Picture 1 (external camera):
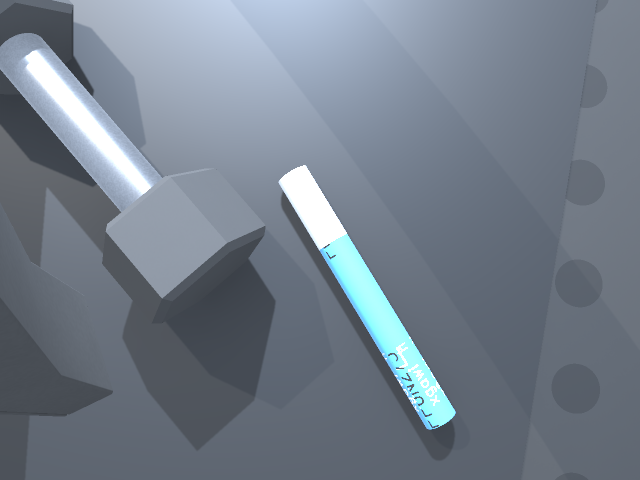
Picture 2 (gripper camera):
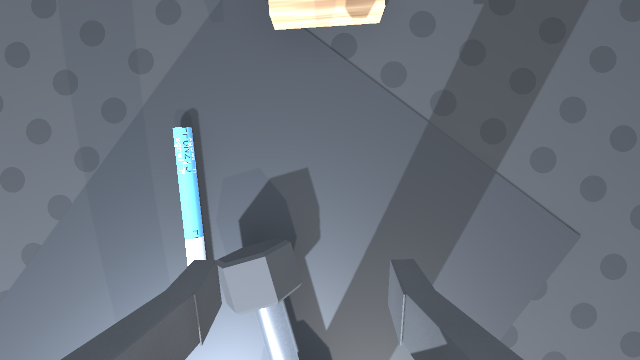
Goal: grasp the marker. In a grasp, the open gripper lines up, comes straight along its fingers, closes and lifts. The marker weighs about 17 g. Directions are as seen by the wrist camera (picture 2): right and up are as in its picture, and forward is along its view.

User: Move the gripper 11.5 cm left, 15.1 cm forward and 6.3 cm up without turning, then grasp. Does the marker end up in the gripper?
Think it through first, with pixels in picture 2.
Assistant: Open fingertips: [146, 160] and [226, 159]
Their height above the table: 0.8 cm
Way in: clear.
The fingers overlap it by 1.1 cm from their tips.
Width at the pads: 1.6 cm
Once gripped, the pads press on it head-on.
Weight: about 17 g
Center of mass: [190, 205]
The pads can hold that.
Answer: Yes.

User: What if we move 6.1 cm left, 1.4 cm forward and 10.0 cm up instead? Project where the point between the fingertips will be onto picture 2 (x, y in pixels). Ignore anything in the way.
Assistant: [177, 63]

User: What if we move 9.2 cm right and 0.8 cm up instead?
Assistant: [513, 263]

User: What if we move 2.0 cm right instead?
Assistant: [350, 282]

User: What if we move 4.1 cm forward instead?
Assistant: [307, 259]

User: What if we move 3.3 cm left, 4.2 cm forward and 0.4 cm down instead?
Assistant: [250, 265]

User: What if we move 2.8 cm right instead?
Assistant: [367, 282]

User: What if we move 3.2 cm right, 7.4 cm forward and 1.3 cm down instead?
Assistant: [357, 266]

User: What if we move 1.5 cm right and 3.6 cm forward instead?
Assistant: [334, 261]
